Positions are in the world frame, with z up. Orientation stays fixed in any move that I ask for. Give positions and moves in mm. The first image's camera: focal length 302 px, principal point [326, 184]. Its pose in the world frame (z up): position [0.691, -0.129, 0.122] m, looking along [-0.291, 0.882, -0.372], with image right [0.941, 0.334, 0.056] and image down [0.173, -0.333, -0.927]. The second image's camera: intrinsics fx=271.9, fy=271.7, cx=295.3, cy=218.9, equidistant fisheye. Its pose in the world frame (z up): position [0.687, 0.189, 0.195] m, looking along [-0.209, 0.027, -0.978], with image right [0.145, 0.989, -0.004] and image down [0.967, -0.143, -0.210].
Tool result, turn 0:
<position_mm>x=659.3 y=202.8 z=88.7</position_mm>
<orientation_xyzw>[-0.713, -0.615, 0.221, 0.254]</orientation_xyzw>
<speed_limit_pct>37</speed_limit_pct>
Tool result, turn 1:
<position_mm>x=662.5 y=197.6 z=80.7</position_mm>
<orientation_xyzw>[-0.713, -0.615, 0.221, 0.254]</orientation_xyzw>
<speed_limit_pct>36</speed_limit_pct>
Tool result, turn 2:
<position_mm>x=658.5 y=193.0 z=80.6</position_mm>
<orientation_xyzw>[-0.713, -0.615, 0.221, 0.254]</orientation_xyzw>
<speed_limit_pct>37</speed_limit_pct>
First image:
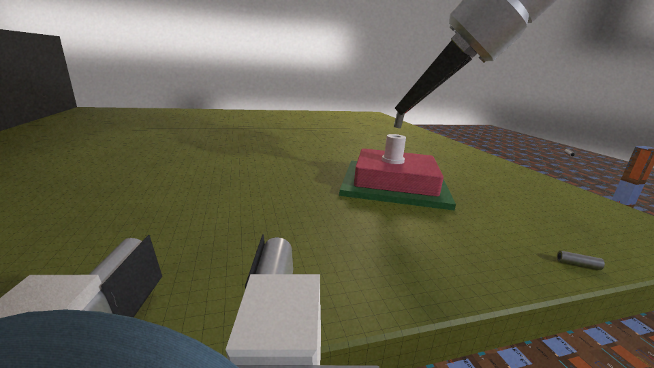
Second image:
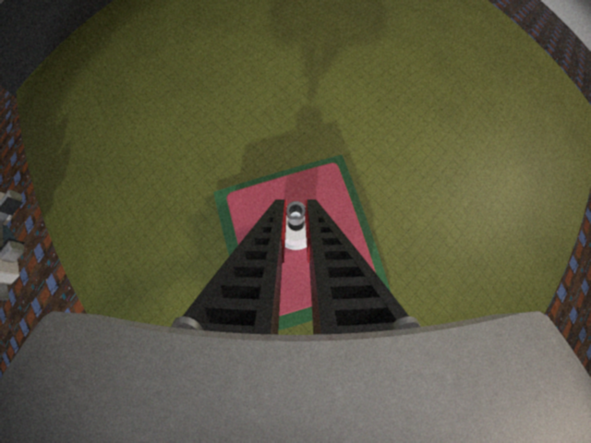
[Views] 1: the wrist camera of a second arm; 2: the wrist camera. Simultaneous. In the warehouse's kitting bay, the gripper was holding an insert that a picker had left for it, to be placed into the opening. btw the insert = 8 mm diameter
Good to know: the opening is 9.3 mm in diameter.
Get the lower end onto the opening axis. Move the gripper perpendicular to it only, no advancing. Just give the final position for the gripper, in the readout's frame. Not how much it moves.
x=659.0 y=192.9 z=80.6
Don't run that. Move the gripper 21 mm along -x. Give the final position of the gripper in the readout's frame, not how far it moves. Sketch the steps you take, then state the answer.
Now at x=658.5 y=193.0 z=80.6
Move by x=-21.0 y=0.0 z=0.0
x: 658.5 - 21.0 = 637.5
y: 193.0 + 0.0 = 193.0
z: 80.6 + 0.0 = 80.6
Final answer: x=637.5 y=193.0 z=80.6
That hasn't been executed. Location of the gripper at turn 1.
x=662.5 y=197.6 z=80.7
